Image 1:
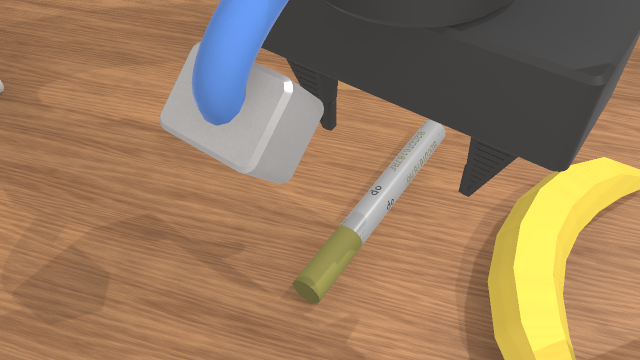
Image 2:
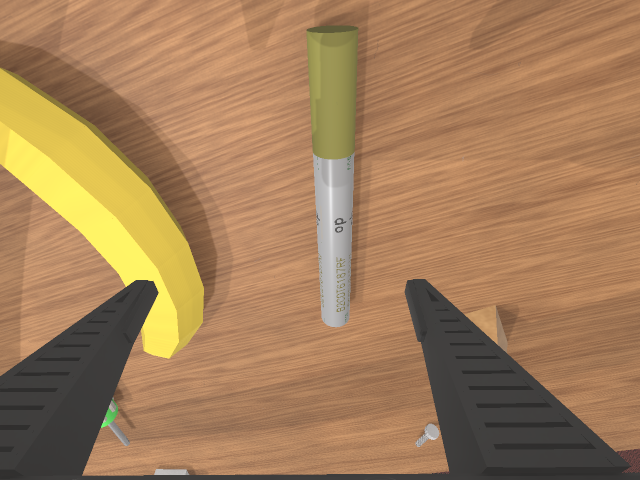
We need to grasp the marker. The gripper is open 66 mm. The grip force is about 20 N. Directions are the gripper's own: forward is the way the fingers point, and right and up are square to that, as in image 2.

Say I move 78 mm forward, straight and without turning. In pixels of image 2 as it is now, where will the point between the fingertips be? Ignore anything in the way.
(296, 156)

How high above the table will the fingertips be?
-9 mm

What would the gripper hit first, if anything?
The table

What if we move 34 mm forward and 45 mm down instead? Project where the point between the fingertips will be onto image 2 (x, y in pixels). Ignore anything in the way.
(295, 299)

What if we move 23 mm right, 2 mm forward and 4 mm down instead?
(367, 292)

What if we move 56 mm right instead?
(490, 285)

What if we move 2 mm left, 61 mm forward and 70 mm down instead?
(296, 293)

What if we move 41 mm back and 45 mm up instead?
(206, 271)

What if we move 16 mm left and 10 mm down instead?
(226, 310)

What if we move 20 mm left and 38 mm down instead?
(229, 365)

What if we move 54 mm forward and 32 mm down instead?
(296, 246)
